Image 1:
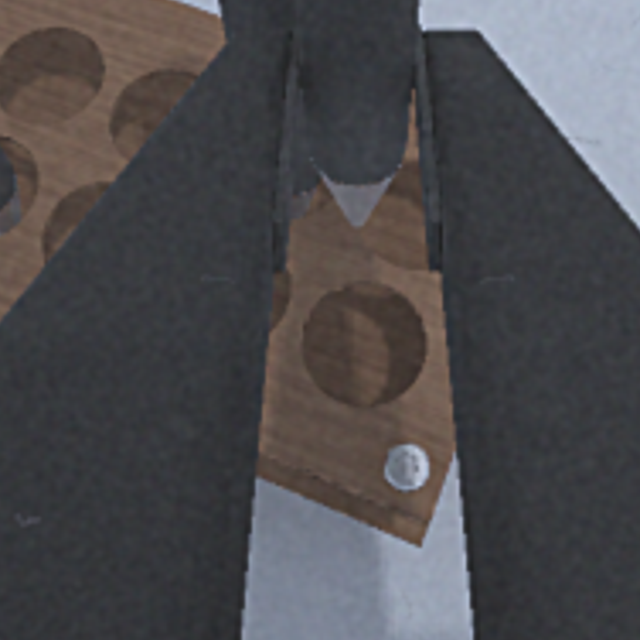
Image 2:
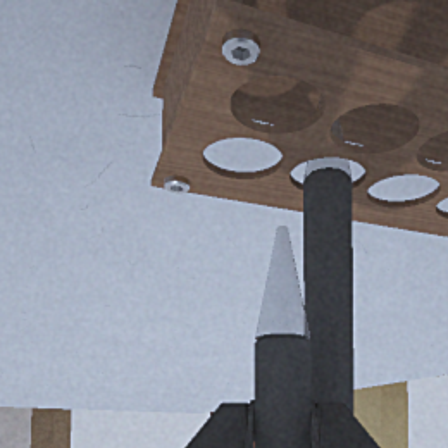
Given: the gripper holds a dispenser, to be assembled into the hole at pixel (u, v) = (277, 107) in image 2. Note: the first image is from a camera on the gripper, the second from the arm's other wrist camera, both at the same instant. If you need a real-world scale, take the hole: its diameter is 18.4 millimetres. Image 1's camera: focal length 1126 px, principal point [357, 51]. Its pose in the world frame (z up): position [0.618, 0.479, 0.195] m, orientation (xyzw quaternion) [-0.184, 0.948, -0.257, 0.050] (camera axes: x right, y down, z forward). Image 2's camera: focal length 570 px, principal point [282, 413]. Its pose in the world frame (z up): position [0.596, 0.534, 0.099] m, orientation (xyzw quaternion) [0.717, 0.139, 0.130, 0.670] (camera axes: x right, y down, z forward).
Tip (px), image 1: [357, 218]
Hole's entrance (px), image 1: [364, 342]
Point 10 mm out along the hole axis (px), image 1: [364, 321]
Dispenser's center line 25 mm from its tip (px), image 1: [357, 136]
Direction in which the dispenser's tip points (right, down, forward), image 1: [0.00, 0.51, 0.86]
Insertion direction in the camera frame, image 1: [0.00, 0.50, 0.86]
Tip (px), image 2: [282, 227]
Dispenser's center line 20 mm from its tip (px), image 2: [282, 321]
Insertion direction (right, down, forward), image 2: [0.00, -1.00, 0.07]
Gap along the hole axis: 19.4 mm
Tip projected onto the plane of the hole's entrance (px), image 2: [282, 139]
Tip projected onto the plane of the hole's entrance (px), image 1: [357, 267]
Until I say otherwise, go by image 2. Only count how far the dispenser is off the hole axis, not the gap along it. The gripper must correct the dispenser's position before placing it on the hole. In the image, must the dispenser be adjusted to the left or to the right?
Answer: To the left
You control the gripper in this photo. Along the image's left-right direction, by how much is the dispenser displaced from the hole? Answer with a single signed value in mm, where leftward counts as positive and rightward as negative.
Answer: -1.1 mm
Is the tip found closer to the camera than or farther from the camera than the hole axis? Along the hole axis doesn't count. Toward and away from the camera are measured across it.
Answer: Farther
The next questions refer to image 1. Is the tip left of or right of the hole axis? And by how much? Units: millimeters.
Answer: 1.1 mm left
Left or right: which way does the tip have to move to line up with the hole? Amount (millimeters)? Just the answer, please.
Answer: 1.1 mm right
